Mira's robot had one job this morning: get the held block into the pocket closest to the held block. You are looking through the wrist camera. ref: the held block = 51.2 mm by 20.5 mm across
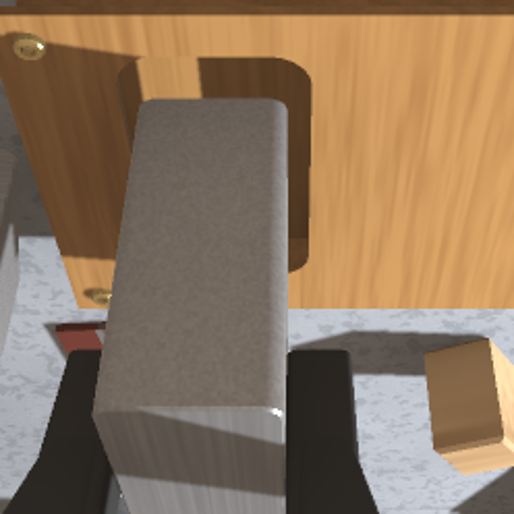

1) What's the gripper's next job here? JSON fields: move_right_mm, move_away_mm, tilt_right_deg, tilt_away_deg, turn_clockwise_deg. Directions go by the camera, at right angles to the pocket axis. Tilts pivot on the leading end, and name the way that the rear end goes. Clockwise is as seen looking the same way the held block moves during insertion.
{"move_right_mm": -0.1, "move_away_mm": -0.6, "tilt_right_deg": 0, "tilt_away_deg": 0, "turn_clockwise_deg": 0}
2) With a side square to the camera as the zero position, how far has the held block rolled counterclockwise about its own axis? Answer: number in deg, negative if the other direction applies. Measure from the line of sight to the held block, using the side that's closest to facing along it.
5.2
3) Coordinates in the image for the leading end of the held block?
(222,202)
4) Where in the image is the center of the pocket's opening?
(223,180)
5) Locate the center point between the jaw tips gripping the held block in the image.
(211,379)
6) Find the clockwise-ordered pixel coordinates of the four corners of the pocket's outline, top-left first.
(110,56), (312,56), (308,274), (155,274)
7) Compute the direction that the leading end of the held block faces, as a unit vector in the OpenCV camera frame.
[0.00, -0.71, 0.71]
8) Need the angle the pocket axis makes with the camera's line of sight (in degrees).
55.1
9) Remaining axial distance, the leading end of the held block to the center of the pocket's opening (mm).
4 mm
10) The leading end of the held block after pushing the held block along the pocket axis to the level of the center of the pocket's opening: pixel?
(223,183)
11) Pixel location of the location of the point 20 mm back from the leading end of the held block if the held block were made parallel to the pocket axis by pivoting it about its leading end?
(214,322)
